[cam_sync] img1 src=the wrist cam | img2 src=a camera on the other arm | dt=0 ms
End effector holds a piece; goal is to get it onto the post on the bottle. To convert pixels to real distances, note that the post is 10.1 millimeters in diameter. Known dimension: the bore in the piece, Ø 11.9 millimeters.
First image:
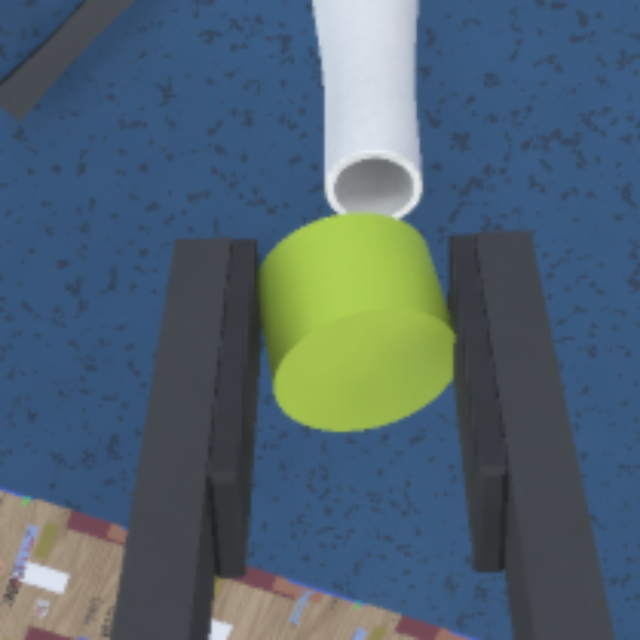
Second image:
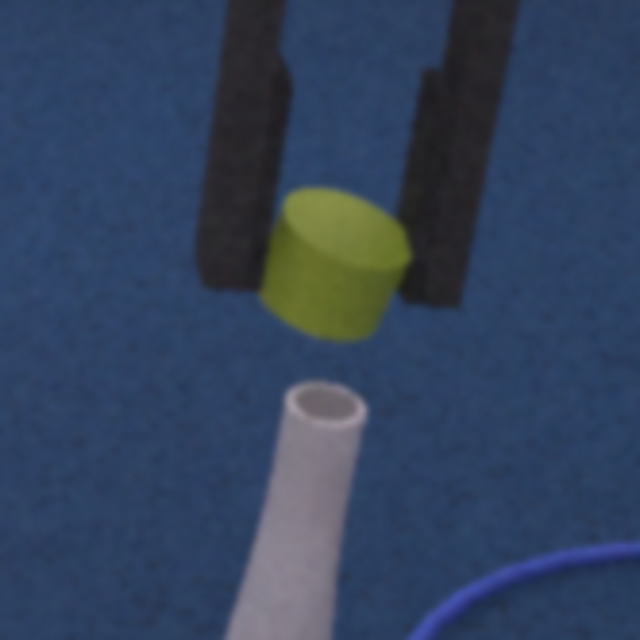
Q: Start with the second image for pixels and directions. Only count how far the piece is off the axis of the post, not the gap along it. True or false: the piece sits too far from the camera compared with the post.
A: True
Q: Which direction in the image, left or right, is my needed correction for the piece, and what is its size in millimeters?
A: Right, 3.7 mm
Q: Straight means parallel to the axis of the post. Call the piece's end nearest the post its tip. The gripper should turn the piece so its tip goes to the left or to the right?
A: So the tip goes to the right.
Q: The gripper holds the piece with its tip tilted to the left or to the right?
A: The tip is tilted to the left.
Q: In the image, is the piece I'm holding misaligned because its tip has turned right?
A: No
